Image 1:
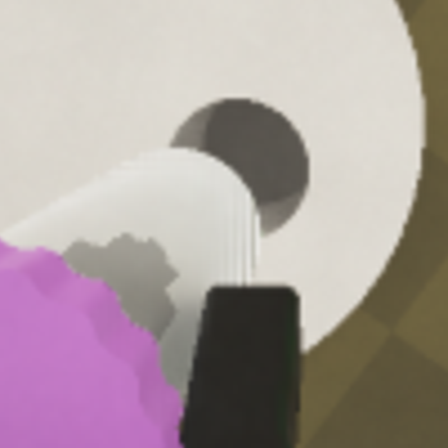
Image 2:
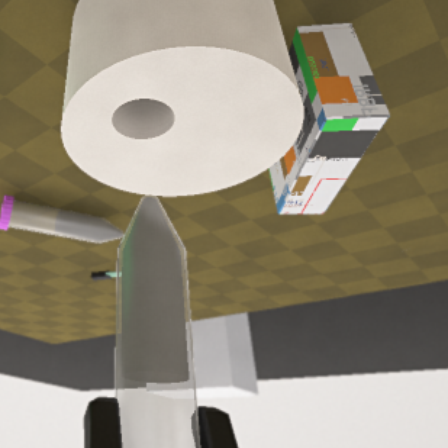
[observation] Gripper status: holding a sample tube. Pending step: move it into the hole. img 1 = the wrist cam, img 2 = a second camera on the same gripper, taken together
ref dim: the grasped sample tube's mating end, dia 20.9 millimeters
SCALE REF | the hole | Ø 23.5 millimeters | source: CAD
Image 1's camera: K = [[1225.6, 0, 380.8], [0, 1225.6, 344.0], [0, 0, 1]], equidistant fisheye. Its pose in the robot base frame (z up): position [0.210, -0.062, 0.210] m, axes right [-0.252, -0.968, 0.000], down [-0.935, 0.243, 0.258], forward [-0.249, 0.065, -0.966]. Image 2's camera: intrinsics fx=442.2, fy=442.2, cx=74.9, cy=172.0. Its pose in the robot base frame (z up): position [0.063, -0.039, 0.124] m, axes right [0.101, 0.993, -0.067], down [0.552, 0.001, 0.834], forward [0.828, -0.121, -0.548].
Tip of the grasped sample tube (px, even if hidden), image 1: [197, 210]
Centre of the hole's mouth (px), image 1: [236, 170]
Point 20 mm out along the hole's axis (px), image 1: [220, 187]
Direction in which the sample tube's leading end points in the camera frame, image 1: [0.00, -0.26, 0.97]
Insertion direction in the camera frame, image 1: [0.00, -0.26, 0.97]
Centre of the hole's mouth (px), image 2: [142, 120]
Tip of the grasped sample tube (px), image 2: [149, 198]
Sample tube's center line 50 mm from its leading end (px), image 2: [154, 358]
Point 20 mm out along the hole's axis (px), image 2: [143, 163]
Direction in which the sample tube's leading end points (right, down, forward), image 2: [0.07, -0.83, 0.55]
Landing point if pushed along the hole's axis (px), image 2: [147, 118]
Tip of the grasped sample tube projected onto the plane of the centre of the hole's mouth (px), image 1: [228, 178]
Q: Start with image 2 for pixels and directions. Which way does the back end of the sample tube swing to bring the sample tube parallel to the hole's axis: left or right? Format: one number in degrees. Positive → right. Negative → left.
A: 0
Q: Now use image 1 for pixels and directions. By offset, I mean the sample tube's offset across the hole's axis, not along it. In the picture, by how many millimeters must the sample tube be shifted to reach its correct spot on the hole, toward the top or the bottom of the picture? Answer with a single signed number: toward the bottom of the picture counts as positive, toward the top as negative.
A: -1 mm
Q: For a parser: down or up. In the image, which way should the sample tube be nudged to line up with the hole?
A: up
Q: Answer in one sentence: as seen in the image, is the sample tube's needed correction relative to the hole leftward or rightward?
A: Its needed correction is rightward.
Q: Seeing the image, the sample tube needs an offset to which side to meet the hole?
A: The right
